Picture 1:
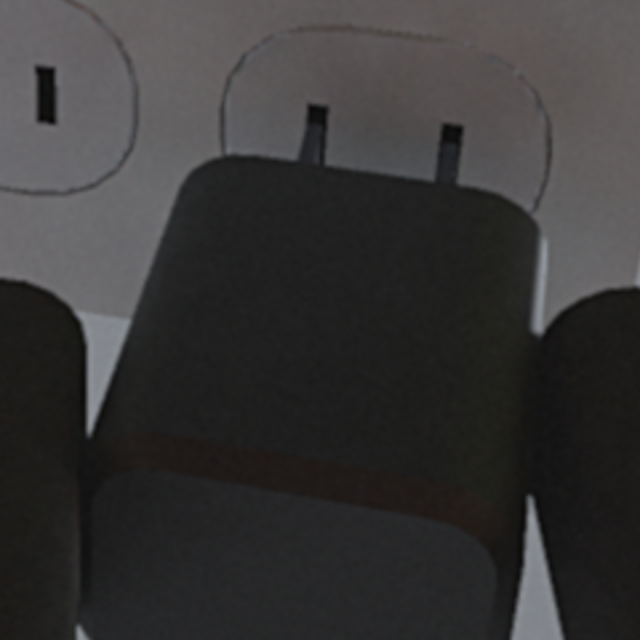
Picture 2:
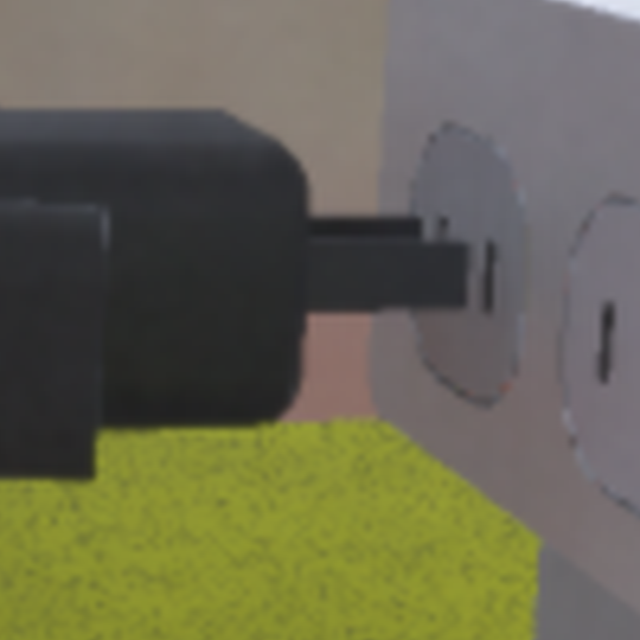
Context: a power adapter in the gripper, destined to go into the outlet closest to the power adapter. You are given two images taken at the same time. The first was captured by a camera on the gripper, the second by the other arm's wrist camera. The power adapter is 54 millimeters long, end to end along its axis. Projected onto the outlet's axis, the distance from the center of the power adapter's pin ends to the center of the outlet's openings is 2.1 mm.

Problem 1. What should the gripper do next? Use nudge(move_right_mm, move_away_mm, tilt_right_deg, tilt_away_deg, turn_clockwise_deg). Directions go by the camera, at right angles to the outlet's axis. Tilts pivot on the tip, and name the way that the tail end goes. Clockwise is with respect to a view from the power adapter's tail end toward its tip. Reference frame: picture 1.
nudge(-0.1, -0.2, 0, 0, 0)
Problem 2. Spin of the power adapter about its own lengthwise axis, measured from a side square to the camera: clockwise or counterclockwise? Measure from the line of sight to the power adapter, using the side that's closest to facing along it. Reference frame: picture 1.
counterclockwise
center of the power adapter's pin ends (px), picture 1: x=380, y=159
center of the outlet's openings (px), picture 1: x=382, y=143
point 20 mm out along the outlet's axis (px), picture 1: x=353, y=277
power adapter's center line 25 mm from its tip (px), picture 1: x=343, y=334
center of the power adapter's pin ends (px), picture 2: x=442, y=261
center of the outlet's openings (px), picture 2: x=464, y=264
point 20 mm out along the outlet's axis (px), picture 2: x=261, y=266
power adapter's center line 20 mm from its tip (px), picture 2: x=238, y=263
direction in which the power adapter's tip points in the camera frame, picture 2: [0.93, -0.02, 0.37]
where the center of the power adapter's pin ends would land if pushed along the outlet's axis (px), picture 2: x=464, y=261
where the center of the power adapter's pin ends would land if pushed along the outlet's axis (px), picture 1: x=383, y=146
